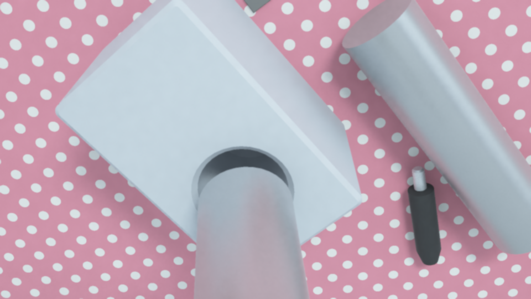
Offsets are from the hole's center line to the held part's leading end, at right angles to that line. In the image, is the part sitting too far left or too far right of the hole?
Right
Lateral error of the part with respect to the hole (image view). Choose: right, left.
Right
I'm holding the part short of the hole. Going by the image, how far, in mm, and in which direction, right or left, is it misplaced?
1 mm, right
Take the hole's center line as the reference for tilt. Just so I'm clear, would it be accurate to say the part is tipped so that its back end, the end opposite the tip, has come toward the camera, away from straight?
No
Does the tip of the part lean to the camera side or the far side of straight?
It leans to the camera side, by 5°.
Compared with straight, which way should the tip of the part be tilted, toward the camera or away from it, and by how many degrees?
Away from the camera, 5°
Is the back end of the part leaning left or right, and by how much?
Right, 5°
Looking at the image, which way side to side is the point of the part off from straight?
Left
